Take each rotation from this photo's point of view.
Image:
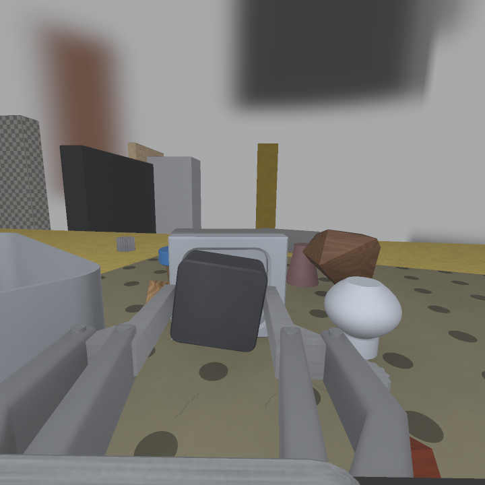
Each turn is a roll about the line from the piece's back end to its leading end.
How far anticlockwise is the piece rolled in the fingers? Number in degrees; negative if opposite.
-8.1

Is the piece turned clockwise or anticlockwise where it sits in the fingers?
clockwise
